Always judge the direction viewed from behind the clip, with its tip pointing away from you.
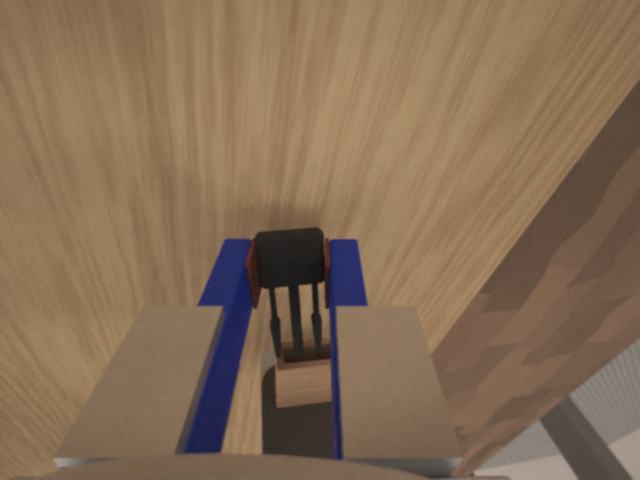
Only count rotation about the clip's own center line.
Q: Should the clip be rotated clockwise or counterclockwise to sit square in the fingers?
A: clockwise
